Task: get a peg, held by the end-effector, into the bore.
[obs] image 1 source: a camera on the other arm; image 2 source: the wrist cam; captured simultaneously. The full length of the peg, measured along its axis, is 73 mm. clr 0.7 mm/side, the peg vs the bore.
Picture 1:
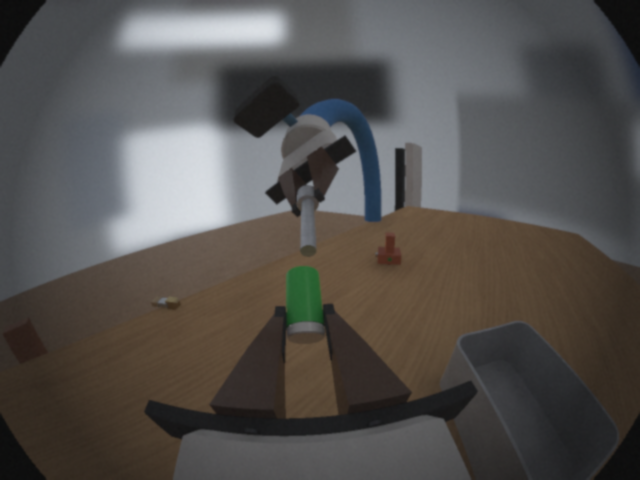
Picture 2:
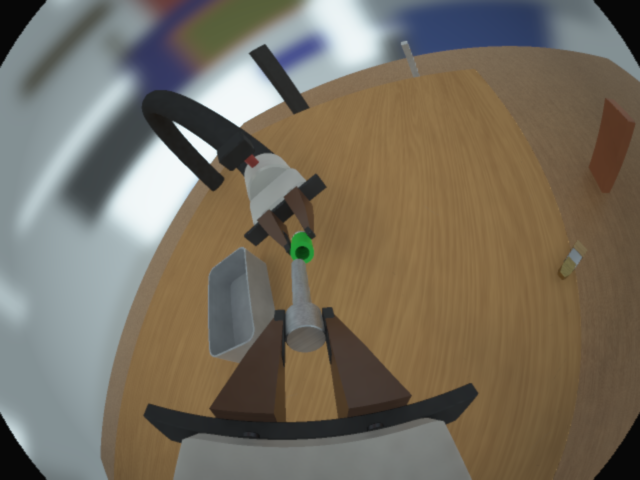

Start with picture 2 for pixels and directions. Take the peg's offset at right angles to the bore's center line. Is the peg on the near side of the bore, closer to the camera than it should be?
No

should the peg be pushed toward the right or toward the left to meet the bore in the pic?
toward the right

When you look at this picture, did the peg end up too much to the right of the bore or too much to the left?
left

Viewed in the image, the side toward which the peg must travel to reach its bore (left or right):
Right

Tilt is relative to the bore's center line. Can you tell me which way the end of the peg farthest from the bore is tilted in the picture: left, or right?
Right

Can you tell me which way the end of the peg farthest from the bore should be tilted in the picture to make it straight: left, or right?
Left

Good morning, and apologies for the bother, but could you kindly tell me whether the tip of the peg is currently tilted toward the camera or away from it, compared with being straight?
Toward
